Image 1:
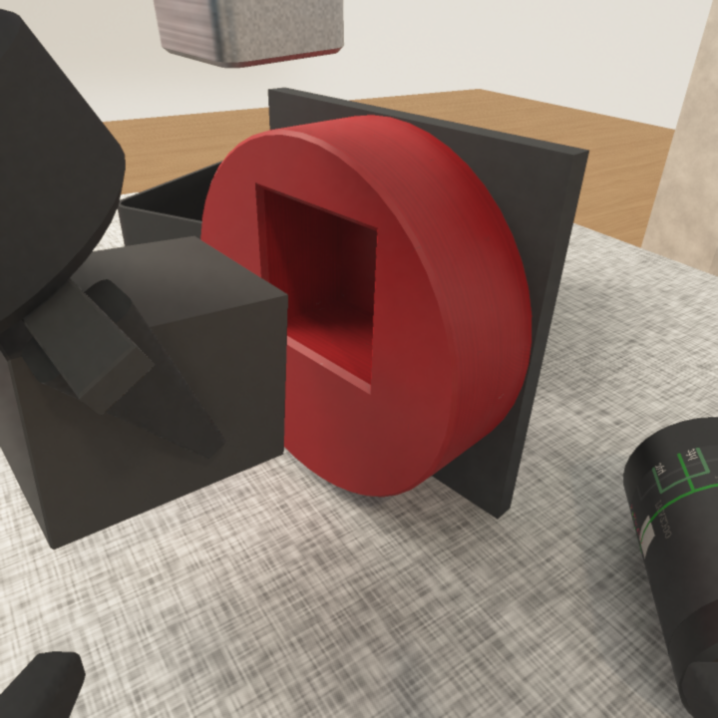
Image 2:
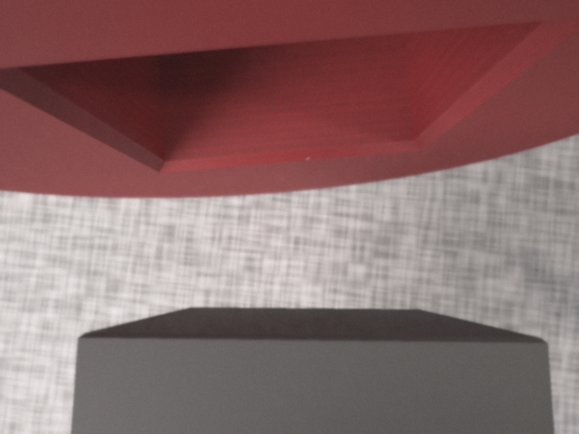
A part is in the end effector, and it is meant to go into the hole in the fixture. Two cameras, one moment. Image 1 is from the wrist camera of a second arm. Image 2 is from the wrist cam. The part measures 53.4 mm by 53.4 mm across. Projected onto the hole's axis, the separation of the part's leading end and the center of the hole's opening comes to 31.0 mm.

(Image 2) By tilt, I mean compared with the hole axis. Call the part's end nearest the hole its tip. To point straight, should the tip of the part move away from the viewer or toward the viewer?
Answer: toward

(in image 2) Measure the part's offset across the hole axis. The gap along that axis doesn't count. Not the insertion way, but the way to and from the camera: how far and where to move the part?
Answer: 8.8 mm closer to the camera

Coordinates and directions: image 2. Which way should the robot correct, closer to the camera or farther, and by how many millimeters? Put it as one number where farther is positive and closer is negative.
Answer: -8.8 mm

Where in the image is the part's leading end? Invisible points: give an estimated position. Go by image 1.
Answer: (239, 342)

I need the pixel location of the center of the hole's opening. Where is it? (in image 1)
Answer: (312, 287)

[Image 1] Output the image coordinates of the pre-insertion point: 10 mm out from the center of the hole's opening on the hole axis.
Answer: (289, 296)

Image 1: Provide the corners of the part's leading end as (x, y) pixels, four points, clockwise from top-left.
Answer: (197, 237), (288, 295), (284, 451), (203, 376)

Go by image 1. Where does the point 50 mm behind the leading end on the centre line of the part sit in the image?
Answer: (74, 387)

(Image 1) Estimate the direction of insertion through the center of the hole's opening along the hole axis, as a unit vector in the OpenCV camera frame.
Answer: [0.71, -0.36, 0.60]

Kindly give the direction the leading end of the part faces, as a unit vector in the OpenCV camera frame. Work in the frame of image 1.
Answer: [0.77, -0.26, 0.59]

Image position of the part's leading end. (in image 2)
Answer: (306, 316)

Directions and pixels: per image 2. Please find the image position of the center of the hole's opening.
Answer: (286, 127)

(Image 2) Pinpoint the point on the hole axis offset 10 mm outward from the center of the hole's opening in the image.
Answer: (291, 190)

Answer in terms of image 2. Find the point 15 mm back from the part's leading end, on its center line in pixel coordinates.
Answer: (306, 408)

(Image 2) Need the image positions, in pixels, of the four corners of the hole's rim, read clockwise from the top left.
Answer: (2, 77), (560, 28), (414, 149), (165, 170)

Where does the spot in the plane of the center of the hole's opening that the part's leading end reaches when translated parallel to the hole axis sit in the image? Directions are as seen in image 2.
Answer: (292, 139)

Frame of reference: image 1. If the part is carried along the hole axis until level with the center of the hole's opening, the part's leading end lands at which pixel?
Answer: (314, 311)

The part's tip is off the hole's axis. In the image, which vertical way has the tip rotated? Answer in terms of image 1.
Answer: Down

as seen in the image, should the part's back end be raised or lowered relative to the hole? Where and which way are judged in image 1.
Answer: it should be lowered.
